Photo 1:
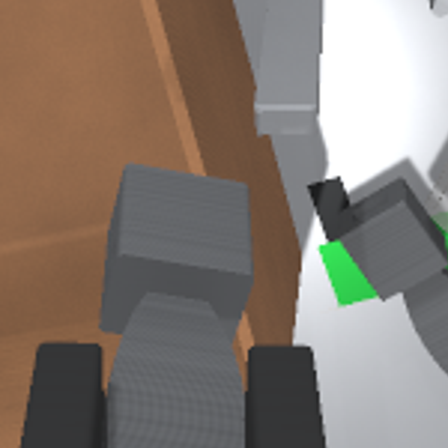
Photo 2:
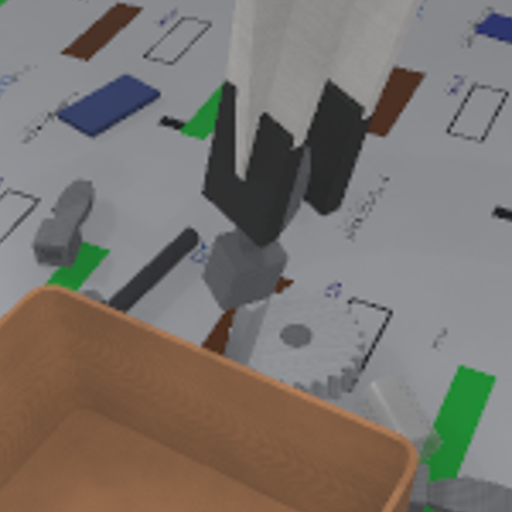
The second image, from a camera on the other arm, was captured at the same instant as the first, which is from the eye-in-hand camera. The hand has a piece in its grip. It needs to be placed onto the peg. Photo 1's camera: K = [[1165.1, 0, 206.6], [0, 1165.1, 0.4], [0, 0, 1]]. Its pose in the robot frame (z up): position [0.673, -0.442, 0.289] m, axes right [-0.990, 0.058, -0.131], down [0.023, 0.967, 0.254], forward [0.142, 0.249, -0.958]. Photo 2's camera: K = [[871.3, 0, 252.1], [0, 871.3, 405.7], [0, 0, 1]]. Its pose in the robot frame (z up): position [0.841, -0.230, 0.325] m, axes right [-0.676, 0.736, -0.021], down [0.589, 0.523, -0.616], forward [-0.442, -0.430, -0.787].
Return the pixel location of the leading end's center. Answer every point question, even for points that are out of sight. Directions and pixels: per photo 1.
[177, 209]
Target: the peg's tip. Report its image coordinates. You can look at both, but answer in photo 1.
[285, 122]
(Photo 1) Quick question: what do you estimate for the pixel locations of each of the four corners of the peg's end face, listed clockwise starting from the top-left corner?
[254, 107], [315, 107], [317, 137], [257, 137]
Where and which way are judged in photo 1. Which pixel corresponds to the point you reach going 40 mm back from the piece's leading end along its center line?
[173, 437]
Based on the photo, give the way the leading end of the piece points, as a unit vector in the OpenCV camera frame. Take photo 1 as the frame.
[-0.01, -0.52, 0.86]
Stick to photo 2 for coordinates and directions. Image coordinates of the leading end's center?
[236, 286]
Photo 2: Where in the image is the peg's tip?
[255, 298]
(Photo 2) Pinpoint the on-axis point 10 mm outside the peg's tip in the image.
[261, 281]
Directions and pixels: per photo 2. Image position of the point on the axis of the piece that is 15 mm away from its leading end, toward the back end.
[249, 255]
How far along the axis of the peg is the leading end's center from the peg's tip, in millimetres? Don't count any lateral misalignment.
21 mm
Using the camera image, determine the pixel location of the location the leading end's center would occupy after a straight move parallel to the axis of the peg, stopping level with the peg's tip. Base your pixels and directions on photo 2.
[226, 322]
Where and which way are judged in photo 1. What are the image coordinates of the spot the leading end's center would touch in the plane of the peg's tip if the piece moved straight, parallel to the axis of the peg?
[194, 125]
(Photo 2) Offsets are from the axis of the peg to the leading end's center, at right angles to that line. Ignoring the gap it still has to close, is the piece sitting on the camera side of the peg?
Yes
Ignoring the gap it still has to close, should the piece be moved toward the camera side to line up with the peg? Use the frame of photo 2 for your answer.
No
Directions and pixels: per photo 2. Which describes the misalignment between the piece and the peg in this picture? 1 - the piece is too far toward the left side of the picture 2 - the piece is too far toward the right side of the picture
1
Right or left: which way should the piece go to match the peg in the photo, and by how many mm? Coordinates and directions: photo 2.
Right, 7 mm
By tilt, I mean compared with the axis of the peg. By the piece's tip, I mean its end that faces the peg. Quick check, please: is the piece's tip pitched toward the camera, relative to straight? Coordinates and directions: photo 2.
Yes
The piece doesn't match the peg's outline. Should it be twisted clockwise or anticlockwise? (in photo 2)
anticlockwise
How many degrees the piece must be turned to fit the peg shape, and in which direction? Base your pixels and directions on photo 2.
18° counterclockwise
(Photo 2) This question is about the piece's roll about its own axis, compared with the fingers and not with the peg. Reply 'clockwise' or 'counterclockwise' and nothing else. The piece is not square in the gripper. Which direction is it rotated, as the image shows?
clockwise
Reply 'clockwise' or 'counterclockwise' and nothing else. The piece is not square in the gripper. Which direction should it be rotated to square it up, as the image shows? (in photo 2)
counterclockwise
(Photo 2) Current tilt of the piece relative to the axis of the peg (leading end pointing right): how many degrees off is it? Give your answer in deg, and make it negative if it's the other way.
-4
